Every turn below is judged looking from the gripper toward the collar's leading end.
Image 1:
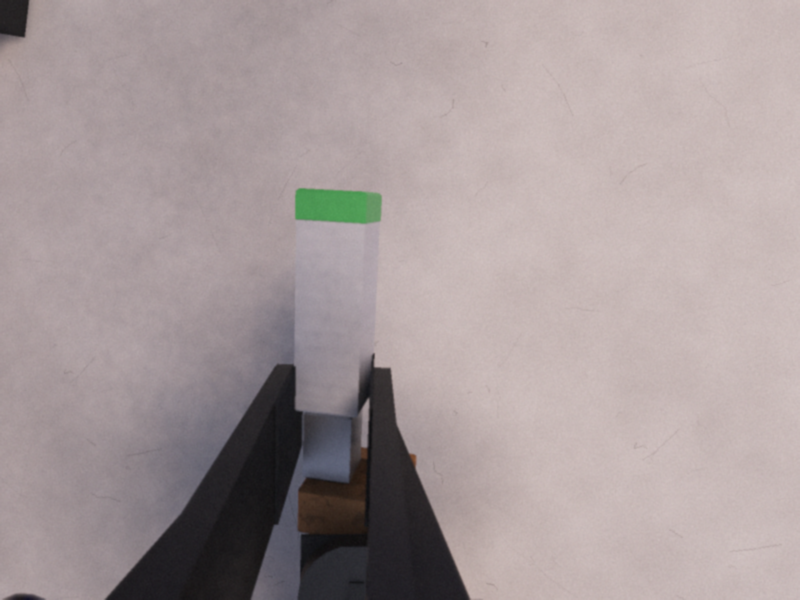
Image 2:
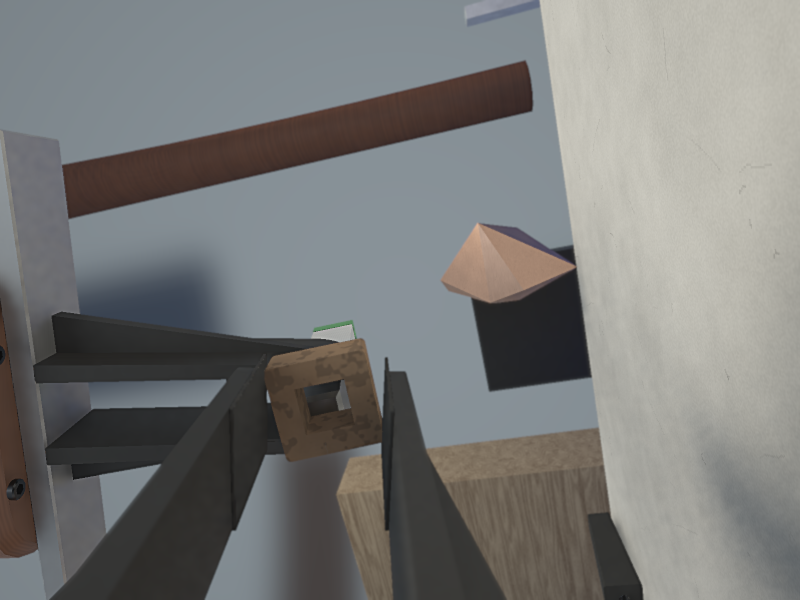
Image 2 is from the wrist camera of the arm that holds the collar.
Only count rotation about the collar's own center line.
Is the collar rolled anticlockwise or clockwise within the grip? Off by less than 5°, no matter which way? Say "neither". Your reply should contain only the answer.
anticlockwise

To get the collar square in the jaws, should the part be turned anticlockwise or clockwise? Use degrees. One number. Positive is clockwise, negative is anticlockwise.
14
